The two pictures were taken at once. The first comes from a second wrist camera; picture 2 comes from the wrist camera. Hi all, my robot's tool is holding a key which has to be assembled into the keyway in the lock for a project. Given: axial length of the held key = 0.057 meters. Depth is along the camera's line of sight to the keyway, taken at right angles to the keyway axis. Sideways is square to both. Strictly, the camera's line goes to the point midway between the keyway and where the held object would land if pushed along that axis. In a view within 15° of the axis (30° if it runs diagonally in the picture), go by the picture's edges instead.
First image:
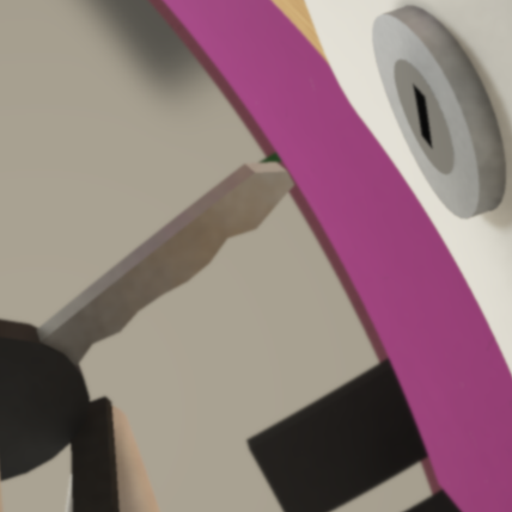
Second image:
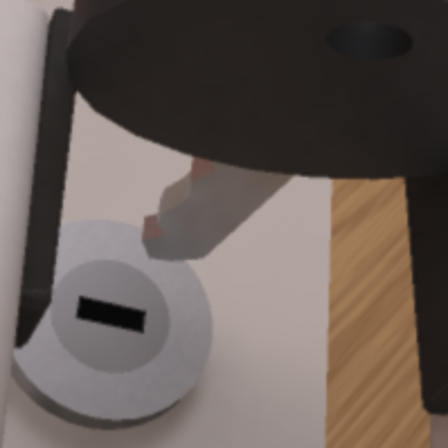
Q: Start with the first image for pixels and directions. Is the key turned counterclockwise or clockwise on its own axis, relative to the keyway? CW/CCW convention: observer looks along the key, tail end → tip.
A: counterclockwise
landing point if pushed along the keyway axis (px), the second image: (110,320)
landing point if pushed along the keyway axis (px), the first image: (426,120)

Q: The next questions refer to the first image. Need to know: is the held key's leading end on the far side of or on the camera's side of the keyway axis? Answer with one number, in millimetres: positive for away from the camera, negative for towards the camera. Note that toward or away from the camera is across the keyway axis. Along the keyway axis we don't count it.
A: 0

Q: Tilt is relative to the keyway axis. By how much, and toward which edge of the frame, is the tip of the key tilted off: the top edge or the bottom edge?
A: 14° toward the top edge

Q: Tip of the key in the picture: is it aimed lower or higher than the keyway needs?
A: higher
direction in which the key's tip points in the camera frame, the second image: [-0.28, 0.26, 0.93]
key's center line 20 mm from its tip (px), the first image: (137,287)
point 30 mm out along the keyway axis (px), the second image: (212,171)

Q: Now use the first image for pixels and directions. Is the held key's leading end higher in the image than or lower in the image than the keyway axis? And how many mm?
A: 0 mm
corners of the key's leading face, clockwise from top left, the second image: (151,235), (173,239), (170,261), (148,258)
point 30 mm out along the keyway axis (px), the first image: (171,216)
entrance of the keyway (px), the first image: (423,116)
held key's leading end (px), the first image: (285,173)
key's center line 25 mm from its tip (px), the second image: (228,172)
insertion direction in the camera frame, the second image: [-0.39, 0.48, 0.79]

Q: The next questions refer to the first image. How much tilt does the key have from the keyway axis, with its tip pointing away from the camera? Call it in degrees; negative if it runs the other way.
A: 8

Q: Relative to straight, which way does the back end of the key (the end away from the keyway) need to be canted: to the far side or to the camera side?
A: Far side
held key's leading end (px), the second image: (161,248)
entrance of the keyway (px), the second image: (111,314)

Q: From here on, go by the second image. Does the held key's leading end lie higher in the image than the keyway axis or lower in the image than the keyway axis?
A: lower
